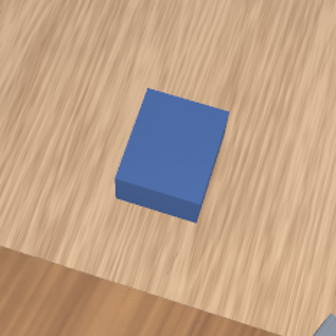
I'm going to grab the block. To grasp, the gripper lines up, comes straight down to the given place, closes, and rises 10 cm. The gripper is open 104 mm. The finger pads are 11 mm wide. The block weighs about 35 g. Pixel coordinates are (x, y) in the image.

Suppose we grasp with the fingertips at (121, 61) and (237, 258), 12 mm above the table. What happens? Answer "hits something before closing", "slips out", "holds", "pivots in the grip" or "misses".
holds
